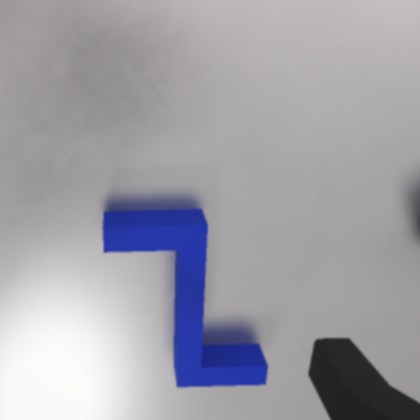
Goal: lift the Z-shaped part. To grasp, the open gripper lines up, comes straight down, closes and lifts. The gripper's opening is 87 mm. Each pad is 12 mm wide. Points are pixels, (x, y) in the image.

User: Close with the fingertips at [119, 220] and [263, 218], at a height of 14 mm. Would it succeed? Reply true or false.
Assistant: false
